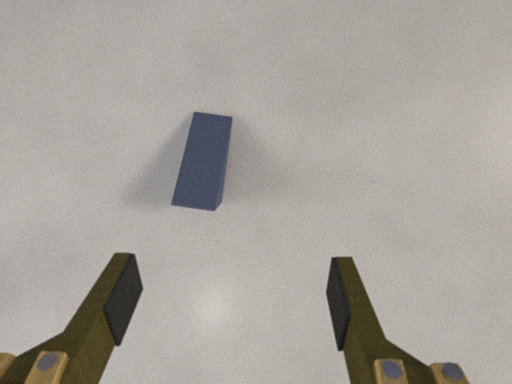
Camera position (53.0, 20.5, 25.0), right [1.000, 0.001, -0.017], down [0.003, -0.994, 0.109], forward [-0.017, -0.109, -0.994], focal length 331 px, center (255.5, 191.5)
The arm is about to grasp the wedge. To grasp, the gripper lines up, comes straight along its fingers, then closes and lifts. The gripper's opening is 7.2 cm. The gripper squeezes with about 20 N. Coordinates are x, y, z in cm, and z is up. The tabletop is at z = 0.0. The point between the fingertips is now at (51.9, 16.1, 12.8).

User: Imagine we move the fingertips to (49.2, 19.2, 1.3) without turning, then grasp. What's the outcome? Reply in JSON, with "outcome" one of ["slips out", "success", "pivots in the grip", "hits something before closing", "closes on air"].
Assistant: {"outcome": "success"}

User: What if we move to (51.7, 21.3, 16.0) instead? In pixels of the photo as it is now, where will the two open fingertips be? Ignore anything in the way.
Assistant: (79, 123) and (347, 126)

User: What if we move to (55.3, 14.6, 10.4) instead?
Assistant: (233, 284) and (392, 287)
